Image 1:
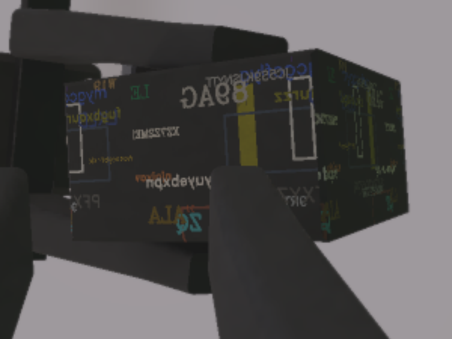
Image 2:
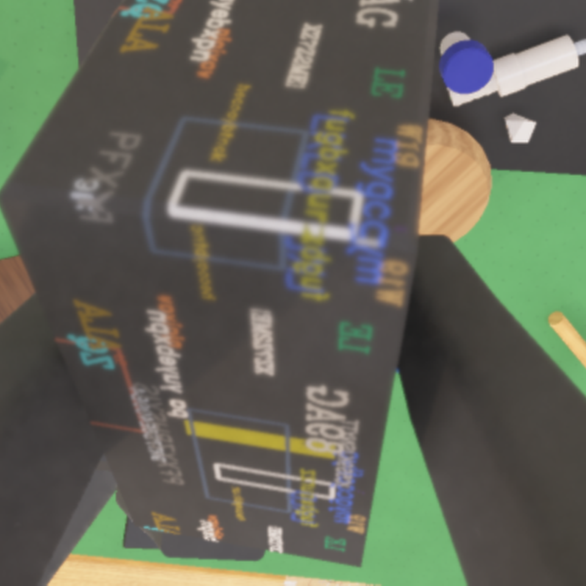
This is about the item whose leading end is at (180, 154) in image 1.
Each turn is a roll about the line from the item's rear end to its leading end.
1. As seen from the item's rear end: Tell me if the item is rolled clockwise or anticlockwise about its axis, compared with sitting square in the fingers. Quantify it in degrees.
Clockwise, 10°

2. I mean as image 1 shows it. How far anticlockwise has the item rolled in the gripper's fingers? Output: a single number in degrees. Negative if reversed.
10

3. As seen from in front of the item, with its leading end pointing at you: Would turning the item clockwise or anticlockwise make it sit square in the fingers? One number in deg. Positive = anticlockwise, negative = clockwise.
-10

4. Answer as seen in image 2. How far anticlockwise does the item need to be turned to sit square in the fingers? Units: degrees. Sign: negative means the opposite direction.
10
